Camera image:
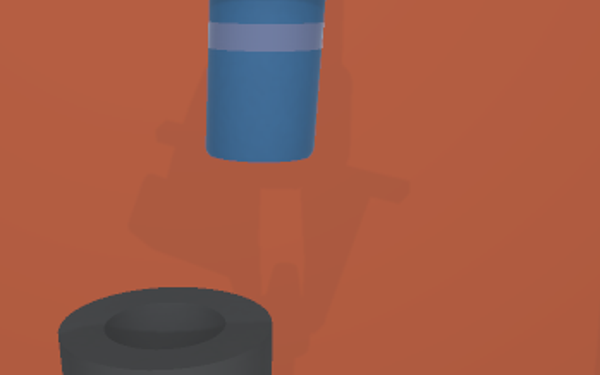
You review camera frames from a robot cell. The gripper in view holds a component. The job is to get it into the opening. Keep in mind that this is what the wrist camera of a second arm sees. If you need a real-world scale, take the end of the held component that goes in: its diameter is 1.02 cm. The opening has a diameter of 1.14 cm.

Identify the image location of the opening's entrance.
[164, 324]
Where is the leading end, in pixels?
[259, 153]
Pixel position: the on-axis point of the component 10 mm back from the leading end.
[265, 36]
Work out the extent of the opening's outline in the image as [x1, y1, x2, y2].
[104, 302, 225, 349]
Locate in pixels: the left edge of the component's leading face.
[208, 153]
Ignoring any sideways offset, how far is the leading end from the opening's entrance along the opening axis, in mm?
12.7 mm
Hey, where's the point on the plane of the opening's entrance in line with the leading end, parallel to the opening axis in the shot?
[258, 283]
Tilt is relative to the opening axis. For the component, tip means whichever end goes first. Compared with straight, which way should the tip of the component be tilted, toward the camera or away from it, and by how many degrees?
Away from the camera, 4.0°
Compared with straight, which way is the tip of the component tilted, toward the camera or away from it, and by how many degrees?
Toward the camera, 4.0°
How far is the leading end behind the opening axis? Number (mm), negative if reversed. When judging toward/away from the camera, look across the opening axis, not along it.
10.2
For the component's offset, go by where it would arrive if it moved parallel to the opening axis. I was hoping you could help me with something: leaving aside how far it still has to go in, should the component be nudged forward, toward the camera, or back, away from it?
forward
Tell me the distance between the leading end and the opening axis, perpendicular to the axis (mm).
13.8
